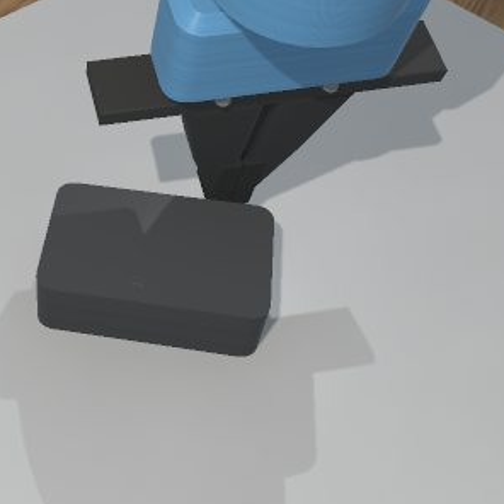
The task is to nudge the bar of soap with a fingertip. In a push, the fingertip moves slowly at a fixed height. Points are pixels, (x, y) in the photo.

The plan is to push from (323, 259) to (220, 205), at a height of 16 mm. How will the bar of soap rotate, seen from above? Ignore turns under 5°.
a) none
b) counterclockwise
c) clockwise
b
